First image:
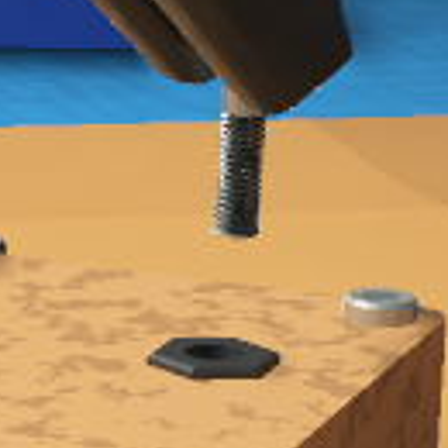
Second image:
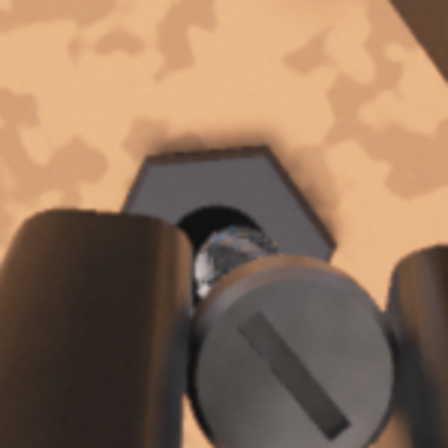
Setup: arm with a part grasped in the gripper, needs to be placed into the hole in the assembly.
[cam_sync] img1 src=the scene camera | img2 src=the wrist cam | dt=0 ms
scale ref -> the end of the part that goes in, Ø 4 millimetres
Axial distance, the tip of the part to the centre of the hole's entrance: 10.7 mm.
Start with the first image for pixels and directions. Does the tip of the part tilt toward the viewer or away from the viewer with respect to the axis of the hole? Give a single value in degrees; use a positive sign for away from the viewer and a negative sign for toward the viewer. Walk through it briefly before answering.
If it were straight, the part would be seen about 76° from end-on
It's seen about 73° from end-on
Its back end leans 76 - 73 = 3° toward the viewer, so its tip points away from the viewer
Answer: 3

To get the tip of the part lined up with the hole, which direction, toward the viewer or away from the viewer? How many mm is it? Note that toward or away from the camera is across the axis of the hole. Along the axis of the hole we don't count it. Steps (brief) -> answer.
Tip at [235, 232], hole at [214, 352]
Gap along the axis ≈ 10.7 mm
Pushed straight in, it lands at [229, 352]
Its miss has a component of 0.3 px away from the viewer
Scale that way ≈ 3.05 px/mm
Offset = 0.3 / 3.05 = 0.1 mm
Answer: toward, 0.1 mm
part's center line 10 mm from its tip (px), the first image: [243, 120]
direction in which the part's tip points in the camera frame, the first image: [-0.05, 0.93, 0.36]
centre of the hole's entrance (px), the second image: [216, 258]
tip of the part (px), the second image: [238, 270]
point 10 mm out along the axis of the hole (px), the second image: [222, 292]
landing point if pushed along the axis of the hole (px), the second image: [231, 236]
